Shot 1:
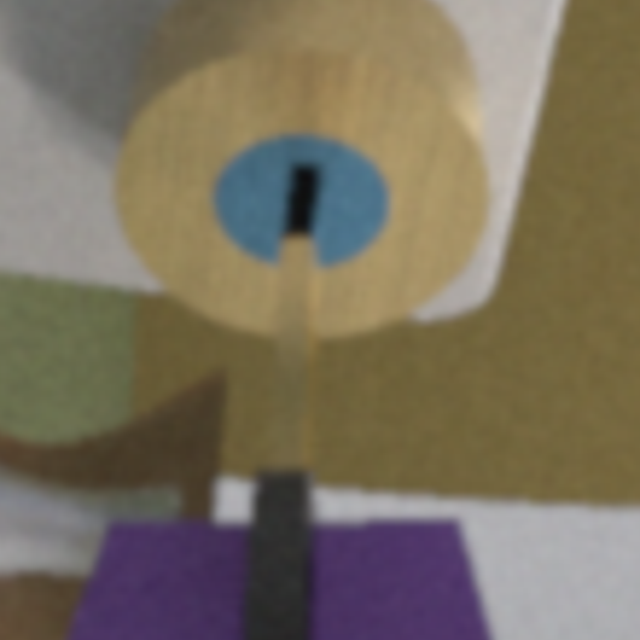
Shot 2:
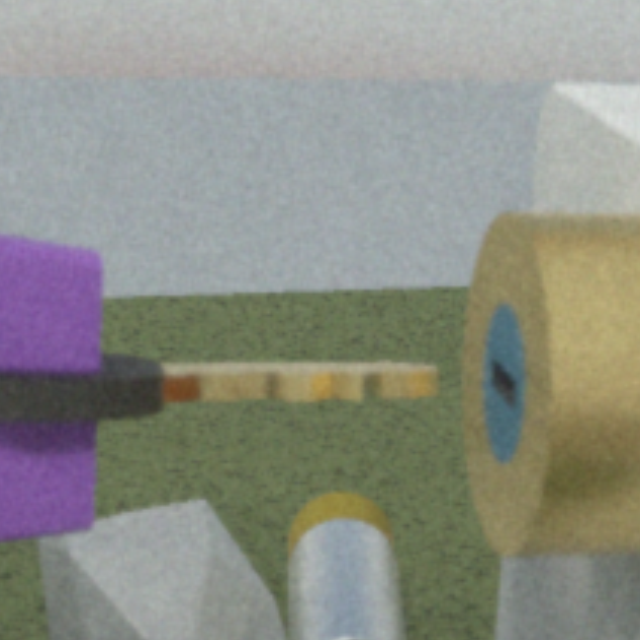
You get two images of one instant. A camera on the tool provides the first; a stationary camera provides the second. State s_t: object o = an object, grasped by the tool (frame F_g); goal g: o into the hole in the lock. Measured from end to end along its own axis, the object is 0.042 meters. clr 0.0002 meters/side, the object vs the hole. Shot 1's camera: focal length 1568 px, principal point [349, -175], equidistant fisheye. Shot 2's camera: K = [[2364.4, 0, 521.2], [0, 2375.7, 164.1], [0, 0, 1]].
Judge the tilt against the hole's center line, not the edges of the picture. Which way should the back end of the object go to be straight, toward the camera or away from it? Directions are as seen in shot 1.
Toward the camera, by 4°.
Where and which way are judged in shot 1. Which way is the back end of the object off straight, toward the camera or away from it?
Away from the camera, by 4°.
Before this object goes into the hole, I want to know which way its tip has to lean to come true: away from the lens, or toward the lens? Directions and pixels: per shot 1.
Away from the lens
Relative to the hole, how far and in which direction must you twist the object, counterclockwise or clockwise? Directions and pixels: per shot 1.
Twist it 9° clockwise.
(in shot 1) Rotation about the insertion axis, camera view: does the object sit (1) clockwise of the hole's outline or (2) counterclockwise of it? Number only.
2
